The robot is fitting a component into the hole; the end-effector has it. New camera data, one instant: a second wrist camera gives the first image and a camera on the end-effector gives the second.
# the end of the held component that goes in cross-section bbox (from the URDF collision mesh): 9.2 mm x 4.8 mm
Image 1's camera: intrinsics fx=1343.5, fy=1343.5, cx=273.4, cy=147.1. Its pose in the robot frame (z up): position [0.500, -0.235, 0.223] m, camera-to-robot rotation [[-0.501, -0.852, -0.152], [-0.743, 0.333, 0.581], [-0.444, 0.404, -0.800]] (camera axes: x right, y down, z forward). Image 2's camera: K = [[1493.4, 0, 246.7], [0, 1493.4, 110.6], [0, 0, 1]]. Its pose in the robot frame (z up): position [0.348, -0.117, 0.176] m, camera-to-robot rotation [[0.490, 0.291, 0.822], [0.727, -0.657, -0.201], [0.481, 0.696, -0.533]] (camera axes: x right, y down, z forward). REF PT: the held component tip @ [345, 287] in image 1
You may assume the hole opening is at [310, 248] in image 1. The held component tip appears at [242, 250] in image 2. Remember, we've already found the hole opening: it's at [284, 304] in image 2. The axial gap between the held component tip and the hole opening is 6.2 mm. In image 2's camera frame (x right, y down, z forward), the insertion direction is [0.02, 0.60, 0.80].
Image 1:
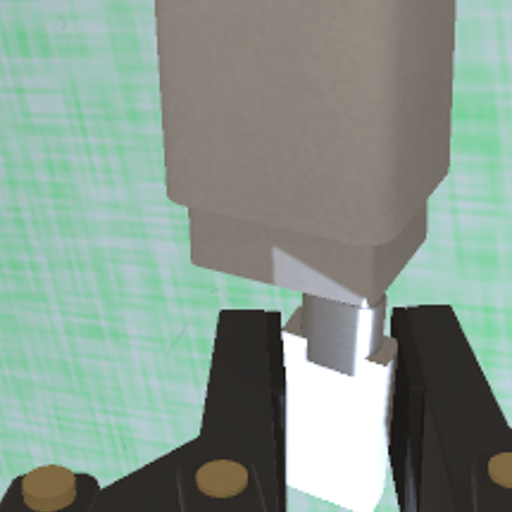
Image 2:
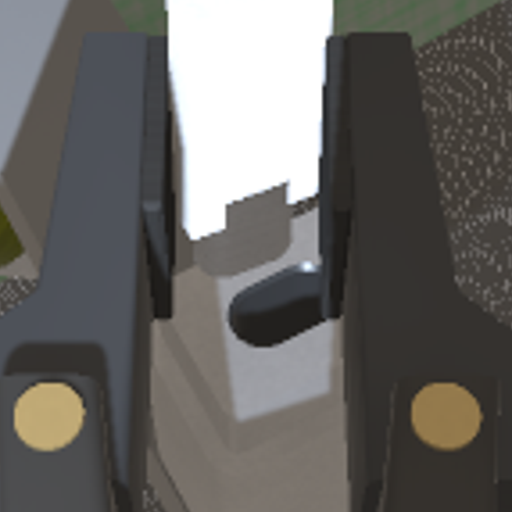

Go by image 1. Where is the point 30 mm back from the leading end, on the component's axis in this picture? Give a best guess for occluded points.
[329, 478]
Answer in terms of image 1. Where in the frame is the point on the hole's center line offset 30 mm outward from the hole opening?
[312, 480]
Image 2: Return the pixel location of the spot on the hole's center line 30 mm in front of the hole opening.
[284, 111]
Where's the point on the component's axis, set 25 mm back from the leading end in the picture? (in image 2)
[249, 42]
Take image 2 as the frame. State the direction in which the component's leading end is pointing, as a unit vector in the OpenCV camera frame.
[-0.02, 0.72, 0.69]
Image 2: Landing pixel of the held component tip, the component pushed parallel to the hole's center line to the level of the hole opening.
[244, 285]
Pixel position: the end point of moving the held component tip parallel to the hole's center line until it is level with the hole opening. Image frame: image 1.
[345, 236]
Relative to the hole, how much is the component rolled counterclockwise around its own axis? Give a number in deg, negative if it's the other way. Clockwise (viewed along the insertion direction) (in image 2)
-1
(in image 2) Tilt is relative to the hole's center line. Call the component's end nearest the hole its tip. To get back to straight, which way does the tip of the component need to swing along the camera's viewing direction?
Away from the camera
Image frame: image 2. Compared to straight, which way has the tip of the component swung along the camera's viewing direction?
Toward the camera
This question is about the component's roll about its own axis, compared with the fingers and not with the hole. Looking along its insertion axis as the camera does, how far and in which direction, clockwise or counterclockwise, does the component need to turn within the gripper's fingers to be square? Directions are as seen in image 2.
It needs to turn 28° clockwise in the fingers.
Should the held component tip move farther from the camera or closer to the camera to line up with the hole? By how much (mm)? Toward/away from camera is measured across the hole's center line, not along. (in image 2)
Closer, 2.2 mm
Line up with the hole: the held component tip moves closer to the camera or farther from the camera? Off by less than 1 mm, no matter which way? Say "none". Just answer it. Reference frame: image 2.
Closer
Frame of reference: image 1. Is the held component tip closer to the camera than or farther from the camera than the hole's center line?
Farther
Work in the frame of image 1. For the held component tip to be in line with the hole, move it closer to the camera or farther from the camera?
Closer
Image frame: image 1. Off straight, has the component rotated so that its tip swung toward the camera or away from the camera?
Toward the camera
